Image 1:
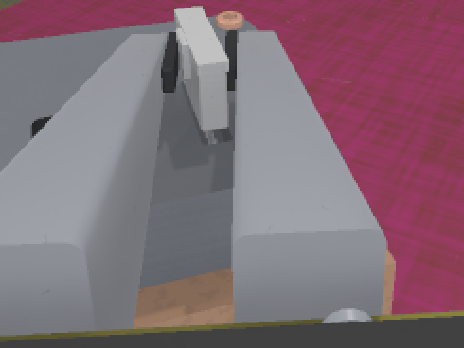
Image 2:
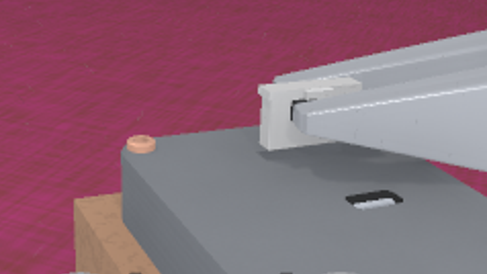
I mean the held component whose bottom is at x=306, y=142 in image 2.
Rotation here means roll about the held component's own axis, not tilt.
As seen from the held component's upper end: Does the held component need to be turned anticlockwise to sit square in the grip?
no
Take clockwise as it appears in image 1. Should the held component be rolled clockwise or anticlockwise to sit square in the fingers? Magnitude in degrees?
14 deg clockwise
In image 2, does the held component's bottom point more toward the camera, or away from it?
away
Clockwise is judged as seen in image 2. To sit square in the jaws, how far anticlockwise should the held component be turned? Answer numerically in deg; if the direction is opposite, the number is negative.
-14
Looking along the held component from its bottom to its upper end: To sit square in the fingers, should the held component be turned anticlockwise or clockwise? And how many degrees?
14 deg anticlockwise
